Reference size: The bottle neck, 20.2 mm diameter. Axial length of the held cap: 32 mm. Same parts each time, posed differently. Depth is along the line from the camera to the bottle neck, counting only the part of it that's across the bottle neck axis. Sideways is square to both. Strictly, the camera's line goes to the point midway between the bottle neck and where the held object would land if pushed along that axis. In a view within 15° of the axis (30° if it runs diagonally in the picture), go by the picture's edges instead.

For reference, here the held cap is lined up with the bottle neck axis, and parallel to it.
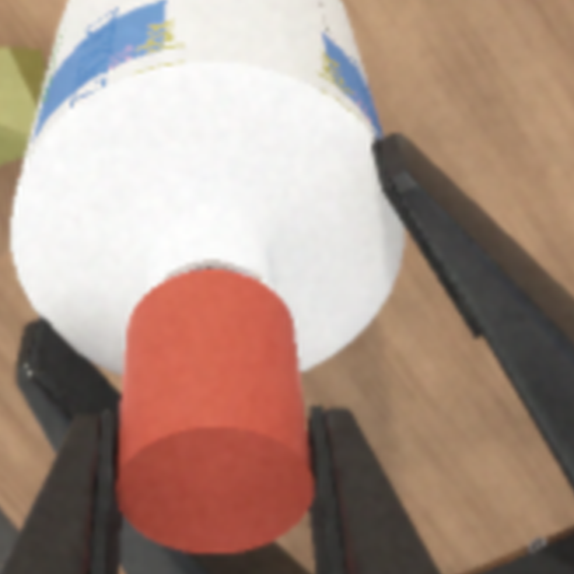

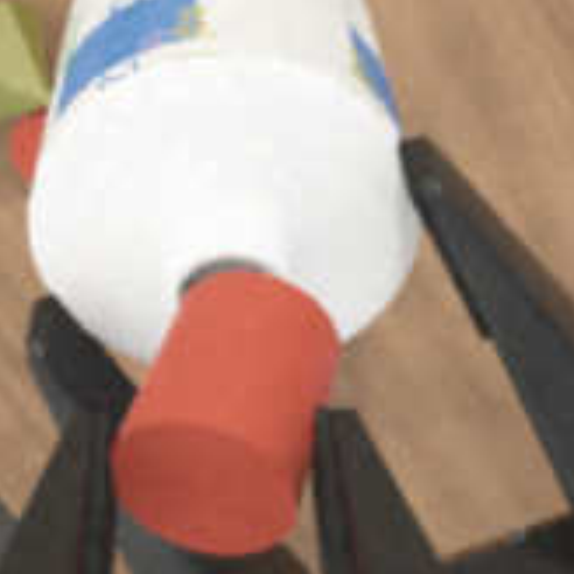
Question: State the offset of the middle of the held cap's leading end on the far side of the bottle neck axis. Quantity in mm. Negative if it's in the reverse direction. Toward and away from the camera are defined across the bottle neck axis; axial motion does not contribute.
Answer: 0.3
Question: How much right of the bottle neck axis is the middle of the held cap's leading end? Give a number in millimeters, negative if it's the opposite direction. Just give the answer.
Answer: 4.2
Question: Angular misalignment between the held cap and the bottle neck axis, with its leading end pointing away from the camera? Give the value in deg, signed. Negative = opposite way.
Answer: 4
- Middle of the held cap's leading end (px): (257, 338)
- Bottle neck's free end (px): (228, 299)
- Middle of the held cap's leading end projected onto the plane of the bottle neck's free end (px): (255, 299)
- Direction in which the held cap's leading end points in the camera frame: [0.24, -0.51, 0.83]

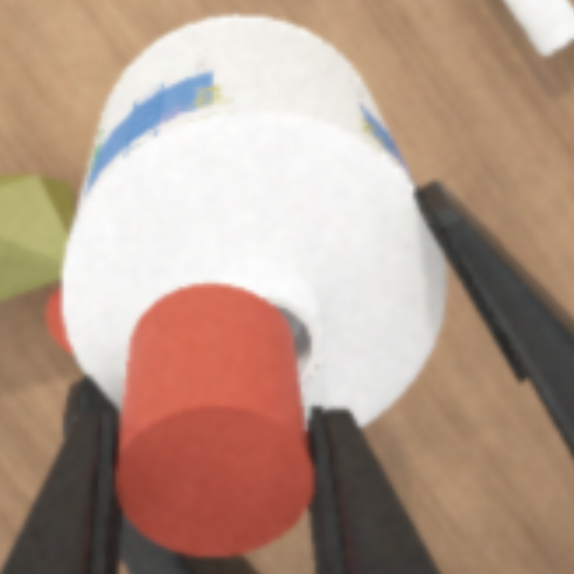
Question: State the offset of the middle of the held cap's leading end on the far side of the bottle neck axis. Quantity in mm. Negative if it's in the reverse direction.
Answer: -2.5
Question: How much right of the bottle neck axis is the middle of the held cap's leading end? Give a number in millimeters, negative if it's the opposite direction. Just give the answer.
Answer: -7.7
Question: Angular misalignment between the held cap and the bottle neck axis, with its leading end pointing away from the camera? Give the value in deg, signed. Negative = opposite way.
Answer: -2
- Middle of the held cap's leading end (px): (211, 353)
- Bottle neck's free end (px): (260, 349)
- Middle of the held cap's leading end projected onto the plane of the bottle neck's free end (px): (211, 338)
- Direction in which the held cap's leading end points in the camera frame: [-0.04, -0.38, 0.92]

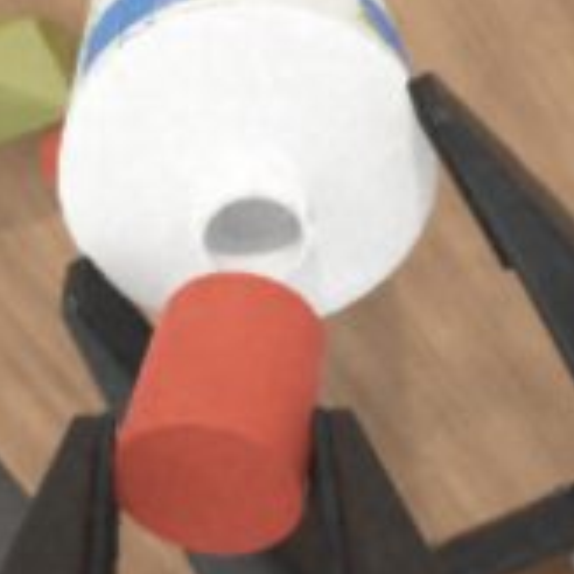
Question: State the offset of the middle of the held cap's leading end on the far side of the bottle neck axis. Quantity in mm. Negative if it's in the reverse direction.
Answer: 4.9
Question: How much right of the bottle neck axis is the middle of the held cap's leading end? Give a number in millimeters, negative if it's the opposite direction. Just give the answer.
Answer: -2.8
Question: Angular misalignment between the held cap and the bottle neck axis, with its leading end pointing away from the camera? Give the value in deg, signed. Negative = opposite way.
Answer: 1
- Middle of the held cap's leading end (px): (242, 337)
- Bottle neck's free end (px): (253, 238)
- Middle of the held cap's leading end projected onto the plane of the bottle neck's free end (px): (237, 263)
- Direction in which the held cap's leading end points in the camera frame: [0.15, -0.51, 0.85]

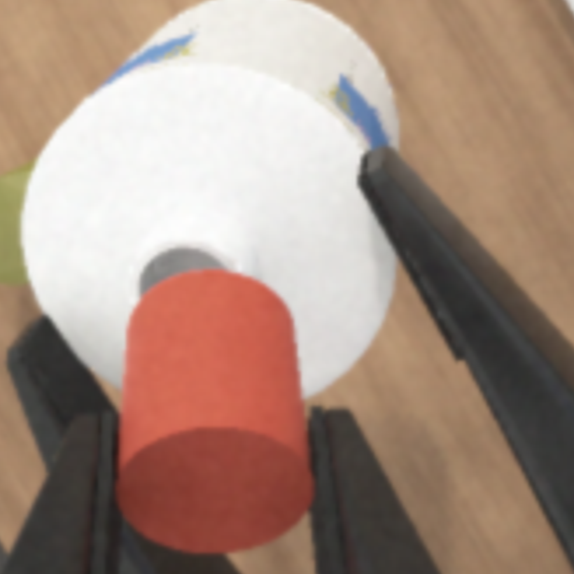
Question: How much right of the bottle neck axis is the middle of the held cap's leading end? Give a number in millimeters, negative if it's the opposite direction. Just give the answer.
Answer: 5.8
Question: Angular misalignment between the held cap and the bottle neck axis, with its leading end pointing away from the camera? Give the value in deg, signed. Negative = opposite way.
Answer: -9
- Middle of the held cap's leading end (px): (210, 335)
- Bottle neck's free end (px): (187, 293)
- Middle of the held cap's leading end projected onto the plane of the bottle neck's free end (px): (222, 304)
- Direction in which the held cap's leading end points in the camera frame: [-0.04, -0.52, 0.85]

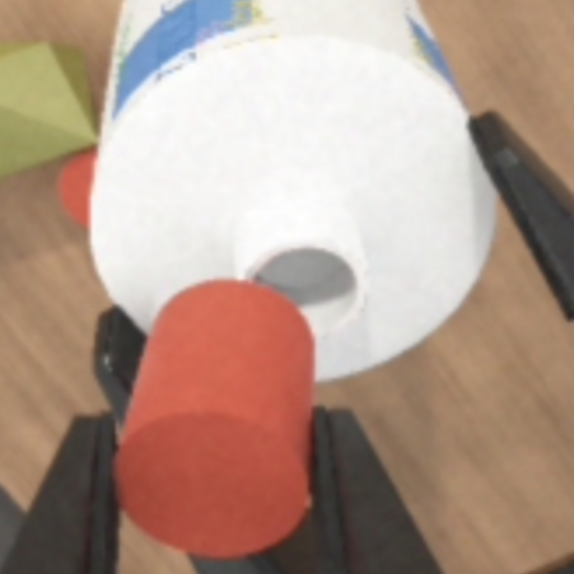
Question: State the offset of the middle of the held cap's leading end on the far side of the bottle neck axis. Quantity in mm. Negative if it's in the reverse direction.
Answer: 8.0
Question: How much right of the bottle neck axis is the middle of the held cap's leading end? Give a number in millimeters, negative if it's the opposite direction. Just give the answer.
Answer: -11.7
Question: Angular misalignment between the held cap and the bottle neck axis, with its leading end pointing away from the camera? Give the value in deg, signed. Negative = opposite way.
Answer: 6
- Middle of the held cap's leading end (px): (232, 348)
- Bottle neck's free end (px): (303, 291)
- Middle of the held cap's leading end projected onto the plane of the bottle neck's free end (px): (231, 338)
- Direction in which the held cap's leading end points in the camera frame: [0.08, -0.42, 0.90]

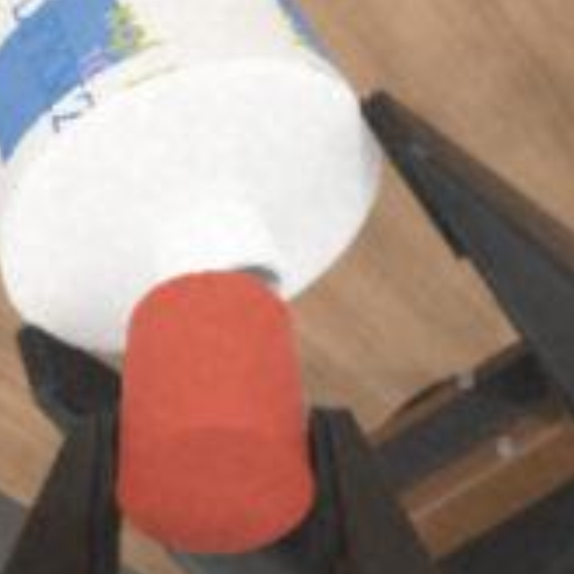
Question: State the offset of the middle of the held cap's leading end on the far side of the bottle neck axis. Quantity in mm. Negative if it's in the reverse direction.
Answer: -2.7
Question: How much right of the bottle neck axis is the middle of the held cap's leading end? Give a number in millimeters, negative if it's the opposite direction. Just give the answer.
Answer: -5.4
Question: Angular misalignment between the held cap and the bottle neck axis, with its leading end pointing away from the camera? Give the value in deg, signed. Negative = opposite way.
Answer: 20
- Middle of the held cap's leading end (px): (210, 335)
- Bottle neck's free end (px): (233, 301)
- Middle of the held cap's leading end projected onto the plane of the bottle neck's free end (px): (198, 307)
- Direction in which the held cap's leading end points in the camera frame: [-0.04, -0.52, 0.85]

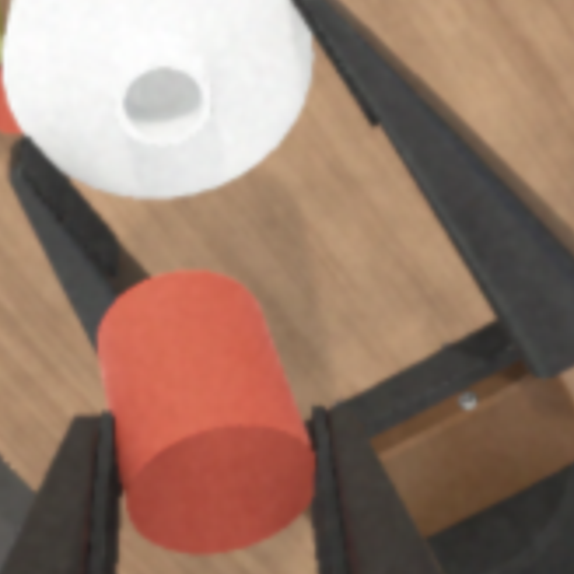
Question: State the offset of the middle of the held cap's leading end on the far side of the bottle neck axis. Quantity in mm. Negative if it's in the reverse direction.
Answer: 3.6
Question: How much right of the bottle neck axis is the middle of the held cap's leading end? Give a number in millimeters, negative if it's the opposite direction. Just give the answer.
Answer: -2.1
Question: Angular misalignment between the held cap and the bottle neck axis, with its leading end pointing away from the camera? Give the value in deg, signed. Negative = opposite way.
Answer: -1
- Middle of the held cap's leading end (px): (181, 336)
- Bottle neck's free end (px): (163, 103)
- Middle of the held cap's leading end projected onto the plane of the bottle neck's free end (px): (155, 119)
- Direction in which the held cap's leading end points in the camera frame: [-0.22, -0.52, 0.83]
